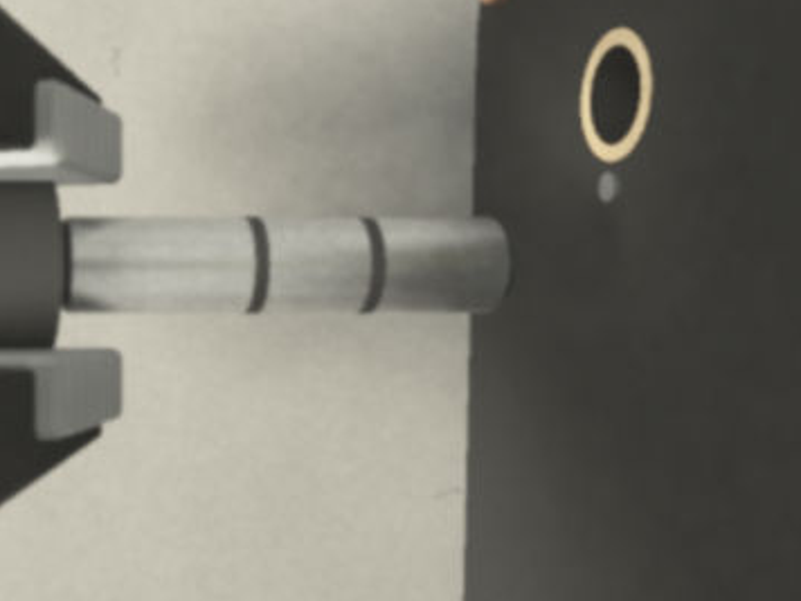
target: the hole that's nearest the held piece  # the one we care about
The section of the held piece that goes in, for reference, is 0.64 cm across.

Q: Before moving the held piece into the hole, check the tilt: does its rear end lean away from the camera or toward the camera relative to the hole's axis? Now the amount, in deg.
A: toward, 1.4 degrees

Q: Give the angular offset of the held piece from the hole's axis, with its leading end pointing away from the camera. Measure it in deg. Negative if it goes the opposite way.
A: 1.4

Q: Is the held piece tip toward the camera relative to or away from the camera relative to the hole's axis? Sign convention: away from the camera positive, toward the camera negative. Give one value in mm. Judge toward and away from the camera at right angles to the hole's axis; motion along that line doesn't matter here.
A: -3.0

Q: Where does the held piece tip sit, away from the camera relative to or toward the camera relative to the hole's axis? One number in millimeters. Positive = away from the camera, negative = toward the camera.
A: -3.0

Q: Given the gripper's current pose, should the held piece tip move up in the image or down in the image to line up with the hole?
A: up
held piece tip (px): (500,265)
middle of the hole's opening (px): (615,95)
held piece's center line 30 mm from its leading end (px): (51,265)
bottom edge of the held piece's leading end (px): (499,298)
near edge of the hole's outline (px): (642,92)
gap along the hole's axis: 8.8 mm
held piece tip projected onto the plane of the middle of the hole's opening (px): (629,265)
